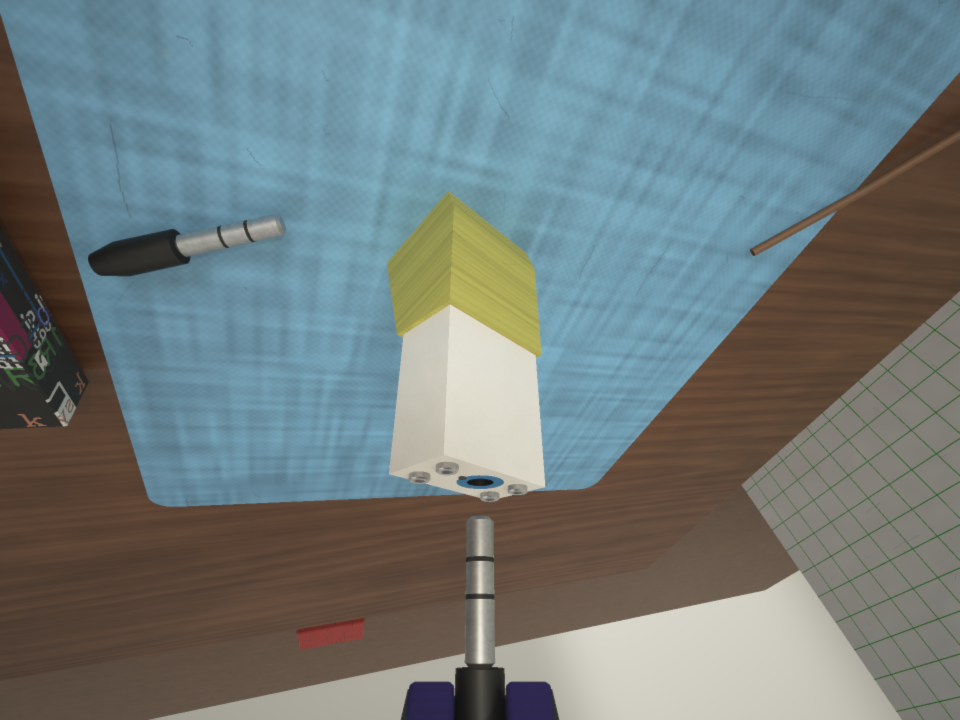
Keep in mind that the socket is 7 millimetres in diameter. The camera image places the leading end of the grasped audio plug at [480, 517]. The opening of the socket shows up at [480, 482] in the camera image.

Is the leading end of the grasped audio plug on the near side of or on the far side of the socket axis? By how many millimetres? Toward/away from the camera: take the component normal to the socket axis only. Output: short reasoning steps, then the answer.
Tip at [480, 517], socket at [480, 482]
Gap along the axis ≈ 9.3 mm
Pushed straight in, it lands at [480, 479]
Its miss has a component of 3.3 px to the near side
Scale that way ≈ 1.14 px/mm
Offset = 3.3 / 1.14 = 2.9 mm
=> near side, 2.9 mm
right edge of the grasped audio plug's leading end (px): [489, 517]
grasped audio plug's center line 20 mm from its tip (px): [480, 612]
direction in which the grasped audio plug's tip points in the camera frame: [0.00, -0.86, 0.52]
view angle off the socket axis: 74°
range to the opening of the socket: 12.1 cm
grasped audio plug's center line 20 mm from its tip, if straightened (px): [480, 612]
